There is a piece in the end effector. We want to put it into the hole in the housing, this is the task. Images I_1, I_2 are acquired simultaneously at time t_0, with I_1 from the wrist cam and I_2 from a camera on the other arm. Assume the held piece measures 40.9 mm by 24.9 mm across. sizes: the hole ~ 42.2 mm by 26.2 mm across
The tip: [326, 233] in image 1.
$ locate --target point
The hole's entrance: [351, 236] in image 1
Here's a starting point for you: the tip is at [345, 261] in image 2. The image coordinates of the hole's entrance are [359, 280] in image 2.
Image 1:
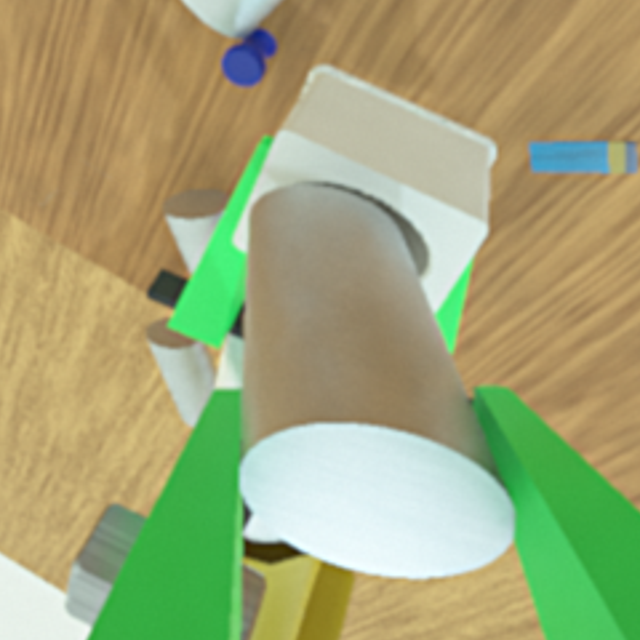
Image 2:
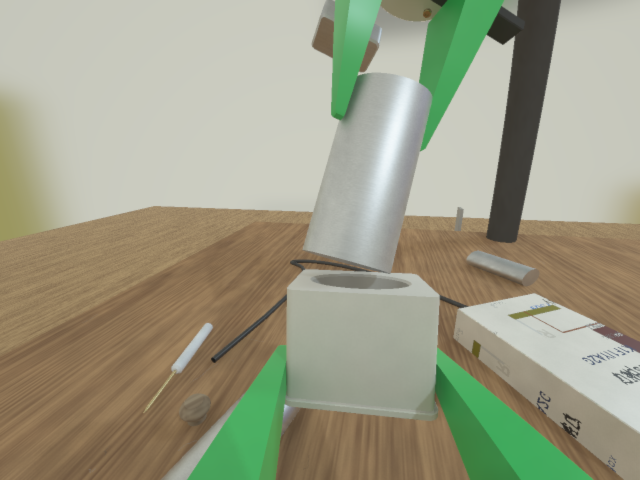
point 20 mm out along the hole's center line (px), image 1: [336, 281]
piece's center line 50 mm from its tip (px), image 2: [372, 159]
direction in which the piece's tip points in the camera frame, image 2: [-0.27, 0.96, -0.12]
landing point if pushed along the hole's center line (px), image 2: [345, 278]
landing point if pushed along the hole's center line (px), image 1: [332, 218]
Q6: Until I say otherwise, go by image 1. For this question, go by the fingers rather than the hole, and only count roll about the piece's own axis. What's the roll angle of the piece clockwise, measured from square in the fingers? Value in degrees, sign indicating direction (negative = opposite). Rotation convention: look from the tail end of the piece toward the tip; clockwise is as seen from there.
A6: 20
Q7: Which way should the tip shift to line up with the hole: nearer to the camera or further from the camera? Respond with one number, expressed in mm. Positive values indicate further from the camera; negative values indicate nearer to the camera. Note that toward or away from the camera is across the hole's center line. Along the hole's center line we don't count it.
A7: 3.2
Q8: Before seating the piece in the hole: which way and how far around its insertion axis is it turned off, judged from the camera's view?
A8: counterclockwise 2°
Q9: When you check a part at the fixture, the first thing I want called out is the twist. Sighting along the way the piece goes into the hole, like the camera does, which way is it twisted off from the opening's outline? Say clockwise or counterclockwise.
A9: counterclockwise
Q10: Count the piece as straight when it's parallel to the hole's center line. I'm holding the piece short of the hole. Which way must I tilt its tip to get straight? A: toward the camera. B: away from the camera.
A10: A
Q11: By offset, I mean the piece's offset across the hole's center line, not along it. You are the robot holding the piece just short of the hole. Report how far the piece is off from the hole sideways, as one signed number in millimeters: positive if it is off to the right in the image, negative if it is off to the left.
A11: -6.2 mm
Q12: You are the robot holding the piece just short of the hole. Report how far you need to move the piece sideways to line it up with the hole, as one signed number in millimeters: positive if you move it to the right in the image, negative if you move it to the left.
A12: +6.2 mm
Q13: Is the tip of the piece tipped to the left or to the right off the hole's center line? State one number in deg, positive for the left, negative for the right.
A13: 14
